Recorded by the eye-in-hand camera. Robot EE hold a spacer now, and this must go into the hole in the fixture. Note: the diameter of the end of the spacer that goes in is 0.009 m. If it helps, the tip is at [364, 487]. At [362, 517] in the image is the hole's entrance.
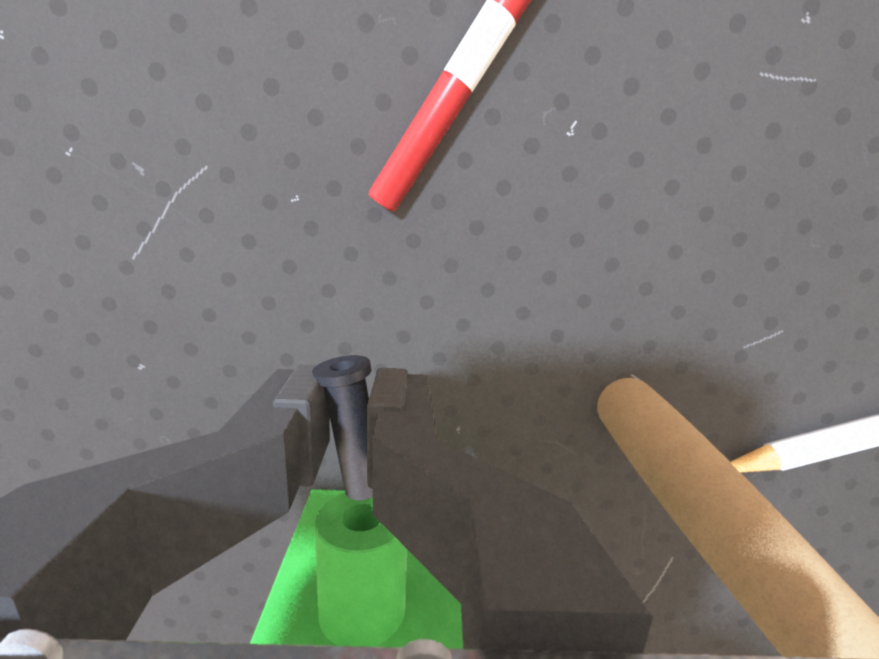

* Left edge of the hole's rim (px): [341, 518]
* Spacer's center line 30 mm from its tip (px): [341, 367]
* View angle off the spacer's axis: 56°
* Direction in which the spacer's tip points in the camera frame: [0.11, 0.95, 0.30]
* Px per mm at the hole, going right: 4.2
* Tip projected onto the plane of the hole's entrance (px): [364, 524]
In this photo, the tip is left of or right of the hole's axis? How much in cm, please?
Right, 0.06 cm
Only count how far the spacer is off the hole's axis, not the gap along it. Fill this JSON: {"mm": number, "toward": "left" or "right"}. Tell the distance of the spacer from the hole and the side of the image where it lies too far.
{"mm": 0.6, "toward": "right"}
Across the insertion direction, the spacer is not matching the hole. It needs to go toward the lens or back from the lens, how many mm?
Back from the lens, 2.6 mm.
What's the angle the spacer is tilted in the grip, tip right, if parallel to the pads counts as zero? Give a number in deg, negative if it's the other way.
9
